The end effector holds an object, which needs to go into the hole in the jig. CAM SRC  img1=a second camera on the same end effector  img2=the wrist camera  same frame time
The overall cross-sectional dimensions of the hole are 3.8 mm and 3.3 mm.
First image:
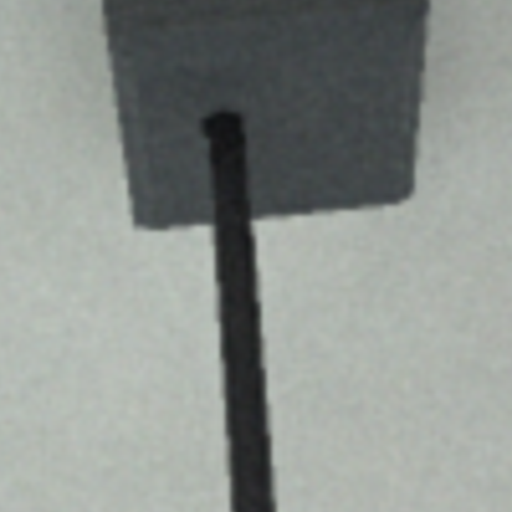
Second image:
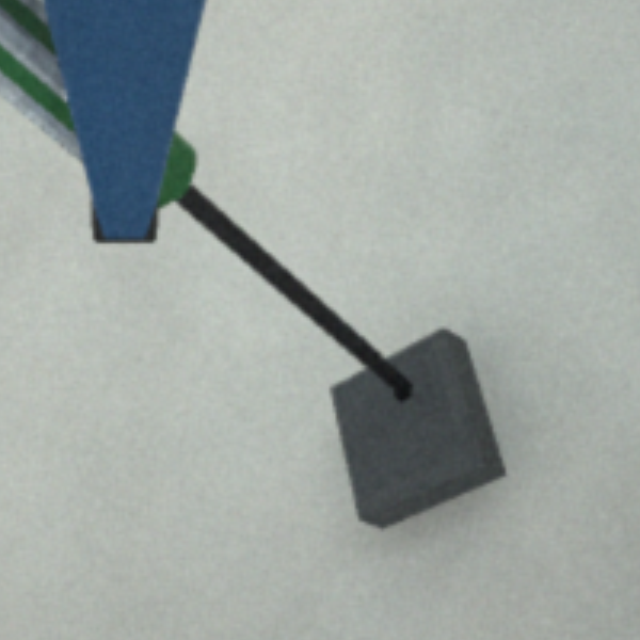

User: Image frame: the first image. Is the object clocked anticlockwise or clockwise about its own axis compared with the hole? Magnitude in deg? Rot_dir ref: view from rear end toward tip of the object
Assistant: Can't tell exactly from this view: somewhere between 17° clockwise and 24° anticlockwise. I'd look again from closer, or from another side.
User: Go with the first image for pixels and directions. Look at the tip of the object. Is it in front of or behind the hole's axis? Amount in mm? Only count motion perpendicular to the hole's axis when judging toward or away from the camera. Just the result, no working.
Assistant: In front, 1.0 mm
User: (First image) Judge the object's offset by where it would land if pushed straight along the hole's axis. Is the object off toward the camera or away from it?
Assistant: toward
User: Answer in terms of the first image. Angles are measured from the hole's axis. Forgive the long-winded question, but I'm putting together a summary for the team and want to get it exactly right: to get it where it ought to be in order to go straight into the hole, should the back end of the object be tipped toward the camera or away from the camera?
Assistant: Away
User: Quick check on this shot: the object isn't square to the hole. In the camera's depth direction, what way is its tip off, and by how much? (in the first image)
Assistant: Away from the camera, 9°
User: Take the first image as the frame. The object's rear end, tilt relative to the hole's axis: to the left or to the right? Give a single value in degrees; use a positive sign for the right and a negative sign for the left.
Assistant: -2
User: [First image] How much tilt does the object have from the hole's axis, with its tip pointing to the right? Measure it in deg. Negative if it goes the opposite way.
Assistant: 2
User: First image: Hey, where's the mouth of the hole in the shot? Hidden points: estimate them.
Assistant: (222, 125)
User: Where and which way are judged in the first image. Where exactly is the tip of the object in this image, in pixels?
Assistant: (226, 129)
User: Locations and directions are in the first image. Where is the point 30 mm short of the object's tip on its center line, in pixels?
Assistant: (248, 444)
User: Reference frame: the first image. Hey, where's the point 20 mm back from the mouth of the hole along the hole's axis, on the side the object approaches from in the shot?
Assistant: (252, 353)
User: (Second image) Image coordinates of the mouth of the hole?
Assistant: (402, 391)
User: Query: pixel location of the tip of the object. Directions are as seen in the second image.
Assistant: (404, 387)
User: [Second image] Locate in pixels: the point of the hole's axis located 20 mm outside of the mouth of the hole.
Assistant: (324, 351)
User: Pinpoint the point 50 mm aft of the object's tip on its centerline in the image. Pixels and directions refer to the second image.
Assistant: (231, 235)
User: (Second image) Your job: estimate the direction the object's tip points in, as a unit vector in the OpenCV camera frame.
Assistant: [0.60, 0.48, 0.64]
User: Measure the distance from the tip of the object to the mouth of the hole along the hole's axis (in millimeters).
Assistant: 1.1 mm
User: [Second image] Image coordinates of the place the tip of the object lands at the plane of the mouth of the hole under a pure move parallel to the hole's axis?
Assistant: (408, 389)
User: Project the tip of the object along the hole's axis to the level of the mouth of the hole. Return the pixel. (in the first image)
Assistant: (224, 117)
